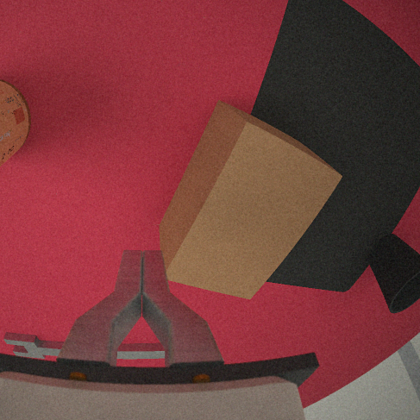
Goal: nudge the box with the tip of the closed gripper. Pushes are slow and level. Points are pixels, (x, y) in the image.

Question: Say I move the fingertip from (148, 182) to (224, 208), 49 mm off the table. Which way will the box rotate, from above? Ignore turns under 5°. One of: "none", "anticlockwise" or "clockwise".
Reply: none
